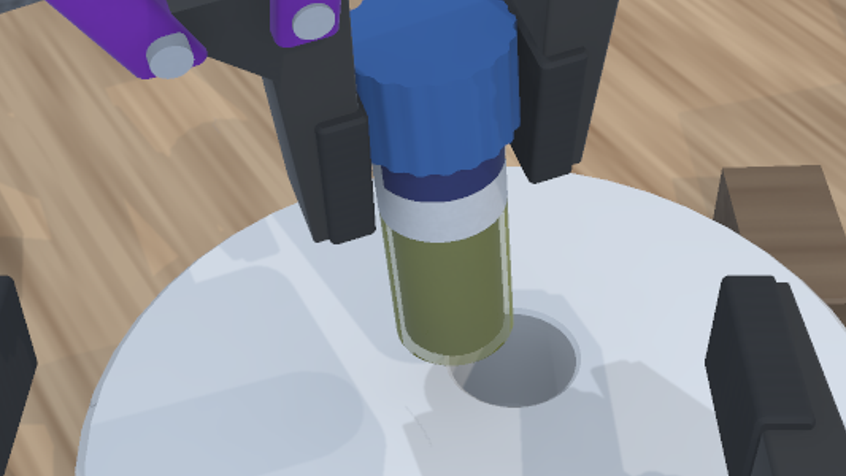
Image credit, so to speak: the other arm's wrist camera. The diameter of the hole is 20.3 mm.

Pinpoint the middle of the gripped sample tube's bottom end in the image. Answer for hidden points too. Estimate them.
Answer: (455, 325)
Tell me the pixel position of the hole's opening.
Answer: (512, 355)
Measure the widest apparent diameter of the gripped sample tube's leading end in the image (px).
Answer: 105
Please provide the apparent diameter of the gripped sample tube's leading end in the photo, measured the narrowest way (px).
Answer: 76
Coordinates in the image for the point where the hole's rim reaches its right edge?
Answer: (576, 356)
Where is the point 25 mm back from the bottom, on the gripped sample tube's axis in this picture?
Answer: (442, 202)
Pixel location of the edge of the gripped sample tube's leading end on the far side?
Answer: (456, 288)
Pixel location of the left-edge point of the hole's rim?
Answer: (449, 354)
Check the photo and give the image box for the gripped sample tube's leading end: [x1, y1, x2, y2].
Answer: [403, 288, 507, 365]
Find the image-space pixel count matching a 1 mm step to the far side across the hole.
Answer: 4.6
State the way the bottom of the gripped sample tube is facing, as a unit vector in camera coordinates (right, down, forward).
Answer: [0.08, 0.66, 0.75]
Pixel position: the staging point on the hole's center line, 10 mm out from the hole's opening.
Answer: (514, 311)
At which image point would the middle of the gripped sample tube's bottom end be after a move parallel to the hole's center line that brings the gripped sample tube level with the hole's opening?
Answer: (455, 372)
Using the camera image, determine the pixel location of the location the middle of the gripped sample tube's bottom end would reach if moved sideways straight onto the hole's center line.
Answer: (514, 308)
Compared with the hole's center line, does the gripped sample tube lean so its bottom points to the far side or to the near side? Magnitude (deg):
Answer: 1° to the far side
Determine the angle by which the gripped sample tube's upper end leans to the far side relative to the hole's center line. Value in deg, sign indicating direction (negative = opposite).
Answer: -1
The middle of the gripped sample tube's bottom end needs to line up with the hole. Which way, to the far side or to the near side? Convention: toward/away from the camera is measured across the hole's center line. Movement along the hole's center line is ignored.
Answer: Far side
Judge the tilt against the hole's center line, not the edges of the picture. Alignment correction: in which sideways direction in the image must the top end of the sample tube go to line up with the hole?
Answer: Right
